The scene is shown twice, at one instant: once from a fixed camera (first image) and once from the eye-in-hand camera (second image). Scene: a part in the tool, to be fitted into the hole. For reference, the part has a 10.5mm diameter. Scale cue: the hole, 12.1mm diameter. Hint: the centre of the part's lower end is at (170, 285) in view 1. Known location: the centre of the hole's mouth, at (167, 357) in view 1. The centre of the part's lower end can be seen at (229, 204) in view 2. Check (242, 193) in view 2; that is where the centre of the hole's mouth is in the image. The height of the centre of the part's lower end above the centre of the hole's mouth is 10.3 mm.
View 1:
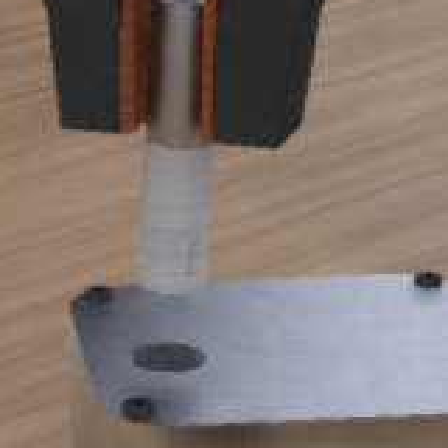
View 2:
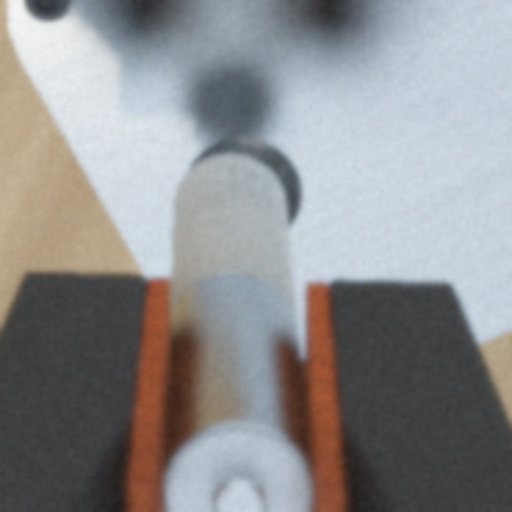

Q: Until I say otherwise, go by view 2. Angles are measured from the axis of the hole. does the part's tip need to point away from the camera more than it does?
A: no
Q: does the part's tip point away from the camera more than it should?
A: yes
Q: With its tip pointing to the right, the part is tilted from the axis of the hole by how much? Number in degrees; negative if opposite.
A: -1
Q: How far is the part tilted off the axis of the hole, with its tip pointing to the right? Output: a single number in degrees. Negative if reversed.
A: -1
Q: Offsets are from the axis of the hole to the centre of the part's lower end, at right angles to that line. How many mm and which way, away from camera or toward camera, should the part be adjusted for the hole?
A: 4 mm away from the camera.
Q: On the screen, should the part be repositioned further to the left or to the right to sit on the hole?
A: It should be repositioned further to the right.
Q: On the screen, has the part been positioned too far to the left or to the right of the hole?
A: It has been positioned too far to the left.
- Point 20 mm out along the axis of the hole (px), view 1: (171, 235)
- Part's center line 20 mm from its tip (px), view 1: (178, 158)
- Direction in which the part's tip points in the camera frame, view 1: [-0.02, 0.90, 0.43]
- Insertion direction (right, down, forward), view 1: [0.02, 0.89, 0.46]
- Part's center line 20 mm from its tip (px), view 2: (233, 314)
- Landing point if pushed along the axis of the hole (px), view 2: (229, 153)
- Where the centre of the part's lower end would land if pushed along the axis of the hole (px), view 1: (168, 346)
